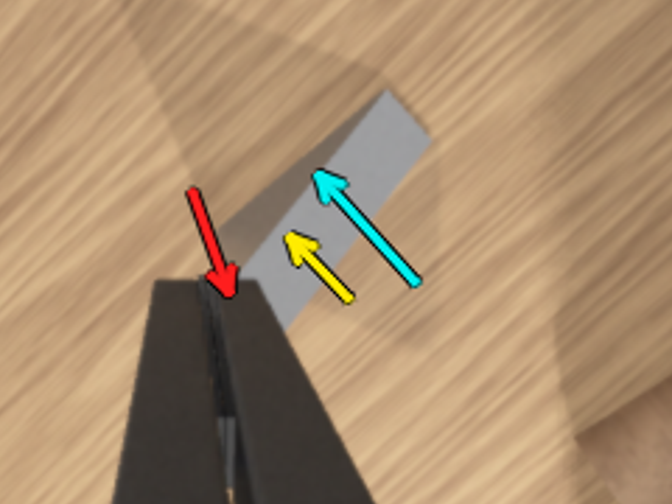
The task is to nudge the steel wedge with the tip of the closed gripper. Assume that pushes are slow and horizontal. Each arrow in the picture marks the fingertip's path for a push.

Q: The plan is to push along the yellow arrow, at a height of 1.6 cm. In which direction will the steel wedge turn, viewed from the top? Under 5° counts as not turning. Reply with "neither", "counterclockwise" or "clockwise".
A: clockwise
